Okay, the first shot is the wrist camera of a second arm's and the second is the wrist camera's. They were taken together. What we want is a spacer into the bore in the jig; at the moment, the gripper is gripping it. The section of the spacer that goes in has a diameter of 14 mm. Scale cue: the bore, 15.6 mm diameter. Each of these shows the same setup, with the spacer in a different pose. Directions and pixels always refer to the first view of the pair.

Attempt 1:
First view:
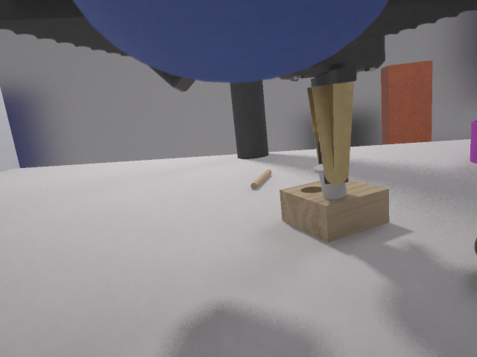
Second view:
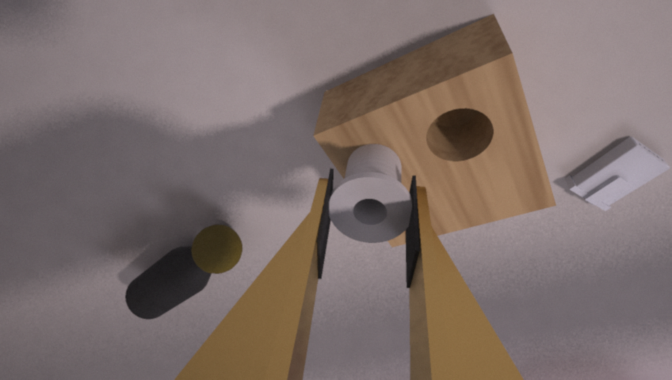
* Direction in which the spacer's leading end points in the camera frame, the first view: [0.23, 0.95, 0.22]

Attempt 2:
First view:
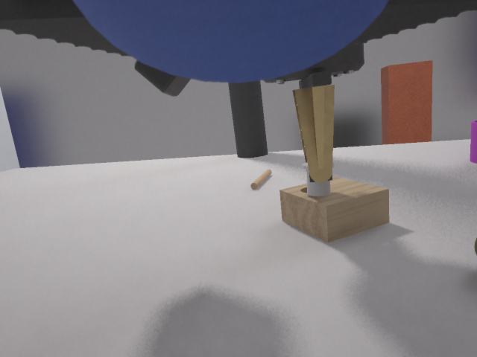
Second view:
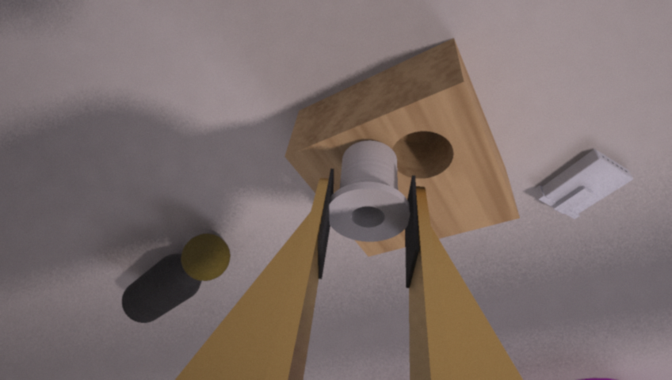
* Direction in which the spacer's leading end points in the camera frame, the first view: [0.06, 0.98, 0.18]

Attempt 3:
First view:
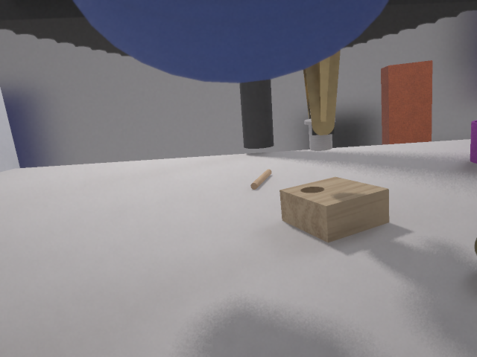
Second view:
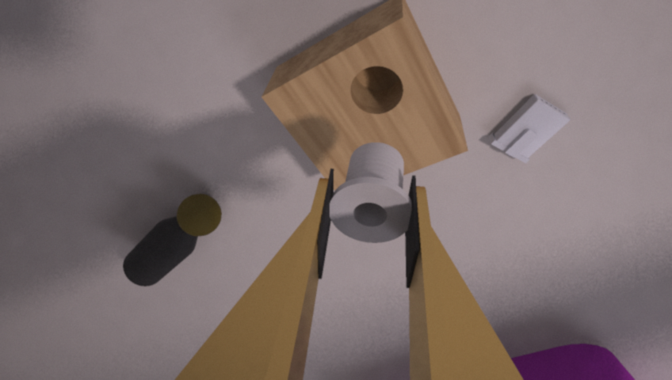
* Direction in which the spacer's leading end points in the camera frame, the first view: [0.10, 0.96, 0.26]

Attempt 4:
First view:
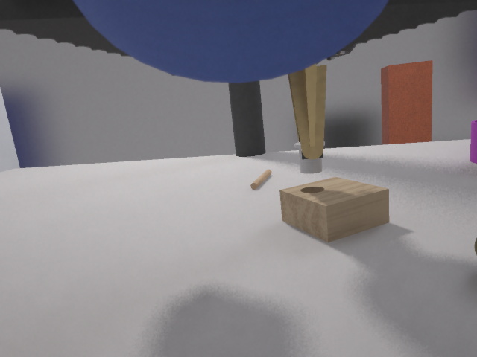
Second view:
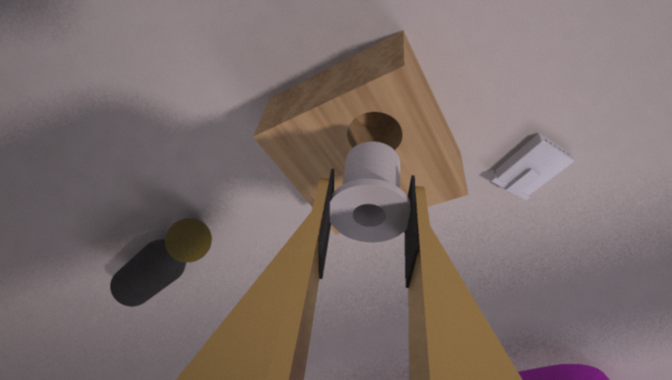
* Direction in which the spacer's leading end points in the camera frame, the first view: [0.10, 0.97, 0.21]
